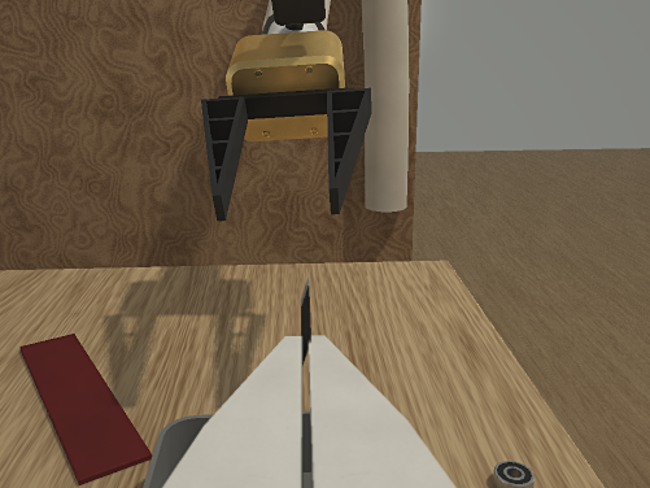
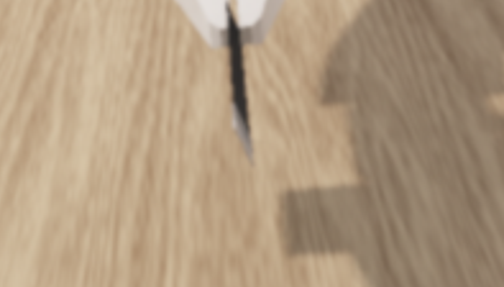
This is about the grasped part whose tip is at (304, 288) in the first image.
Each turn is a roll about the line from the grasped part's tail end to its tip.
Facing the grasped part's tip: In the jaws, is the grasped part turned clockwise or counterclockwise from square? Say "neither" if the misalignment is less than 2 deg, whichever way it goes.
counterclockwise

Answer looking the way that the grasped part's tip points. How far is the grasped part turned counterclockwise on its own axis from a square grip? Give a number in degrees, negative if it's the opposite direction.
-19
